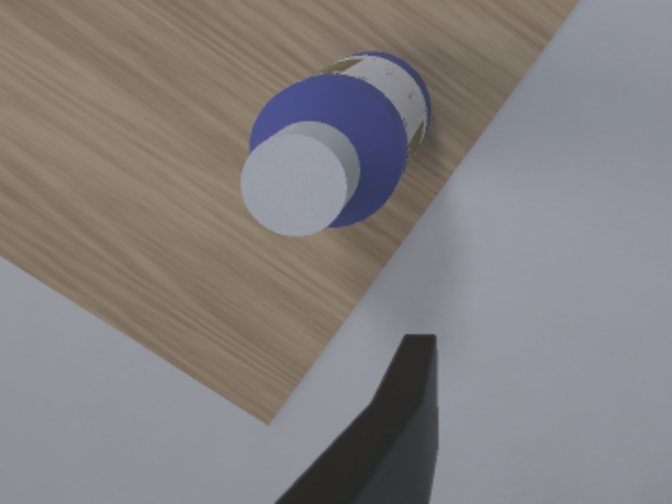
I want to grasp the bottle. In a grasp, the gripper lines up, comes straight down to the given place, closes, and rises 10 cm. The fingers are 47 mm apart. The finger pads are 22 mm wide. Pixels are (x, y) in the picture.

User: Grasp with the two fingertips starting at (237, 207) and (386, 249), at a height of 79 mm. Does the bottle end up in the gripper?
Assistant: No
